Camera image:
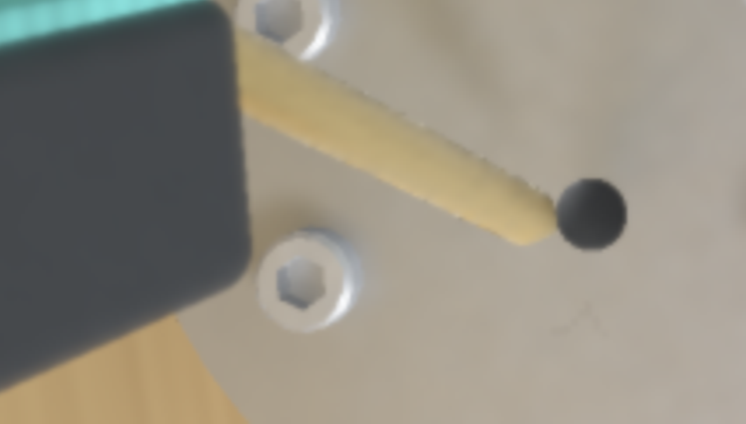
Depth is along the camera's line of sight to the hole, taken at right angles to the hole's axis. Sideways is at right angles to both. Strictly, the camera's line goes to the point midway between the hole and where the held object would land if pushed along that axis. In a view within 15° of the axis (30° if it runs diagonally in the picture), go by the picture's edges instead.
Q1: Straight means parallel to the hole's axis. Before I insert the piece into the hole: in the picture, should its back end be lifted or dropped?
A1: Dropped
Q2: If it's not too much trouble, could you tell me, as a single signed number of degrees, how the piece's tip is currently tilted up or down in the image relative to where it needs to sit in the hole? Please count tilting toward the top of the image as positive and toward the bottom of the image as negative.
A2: -17°
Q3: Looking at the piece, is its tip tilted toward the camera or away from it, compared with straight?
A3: away
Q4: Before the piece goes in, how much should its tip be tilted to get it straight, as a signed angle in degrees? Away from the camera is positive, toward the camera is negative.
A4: -10°
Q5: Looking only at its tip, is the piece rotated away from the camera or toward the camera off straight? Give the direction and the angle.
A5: Away from the camera, 10°
